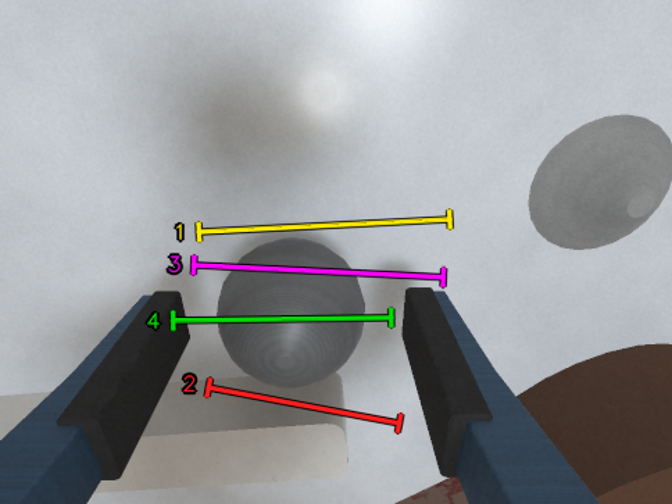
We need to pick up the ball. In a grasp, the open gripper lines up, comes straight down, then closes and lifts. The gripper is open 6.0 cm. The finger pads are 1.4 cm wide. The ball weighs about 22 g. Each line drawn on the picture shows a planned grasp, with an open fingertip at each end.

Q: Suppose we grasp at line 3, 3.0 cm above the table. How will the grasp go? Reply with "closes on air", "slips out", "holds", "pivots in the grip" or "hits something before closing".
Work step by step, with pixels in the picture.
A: Open fingertips: (193, 265) and (443, 277)
Way in: clear.
The fingers overlap it by 0.7 cm from their tips.
They meet a corner or a slope.
That's too steep for friction to hold.
Answer: slips out
